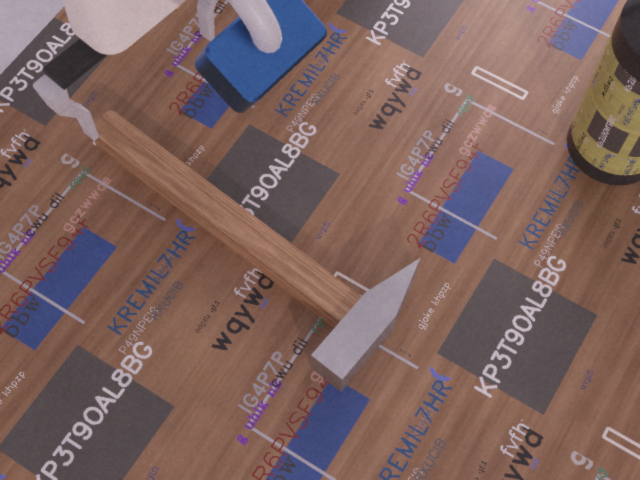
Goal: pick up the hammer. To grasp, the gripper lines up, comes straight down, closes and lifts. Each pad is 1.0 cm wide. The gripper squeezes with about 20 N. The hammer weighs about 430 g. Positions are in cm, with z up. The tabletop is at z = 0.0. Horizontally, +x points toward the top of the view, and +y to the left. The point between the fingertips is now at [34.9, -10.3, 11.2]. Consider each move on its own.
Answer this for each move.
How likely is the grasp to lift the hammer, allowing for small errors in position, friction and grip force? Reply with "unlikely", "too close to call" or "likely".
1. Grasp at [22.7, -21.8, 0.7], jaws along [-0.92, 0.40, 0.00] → likely
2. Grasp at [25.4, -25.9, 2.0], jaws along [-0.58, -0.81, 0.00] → too close to call
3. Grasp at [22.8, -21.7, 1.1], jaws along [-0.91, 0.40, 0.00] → likely
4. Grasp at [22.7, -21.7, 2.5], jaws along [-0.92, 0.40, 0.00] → unlikely
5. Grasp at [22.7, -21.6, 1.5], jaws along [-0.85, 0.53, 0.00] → likely
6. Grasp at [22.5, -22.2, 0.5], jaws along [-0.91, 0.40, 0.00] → likely
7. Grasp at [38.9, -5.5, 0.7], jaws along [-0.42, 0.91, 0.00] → unlikely
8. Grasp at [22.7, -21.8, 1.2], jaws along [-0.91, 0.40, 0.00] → likely
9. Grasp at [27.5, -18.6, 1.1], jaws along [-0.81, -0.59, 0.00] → unlikely
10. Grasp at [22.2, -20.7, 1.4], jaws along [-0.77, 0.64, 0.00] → likely
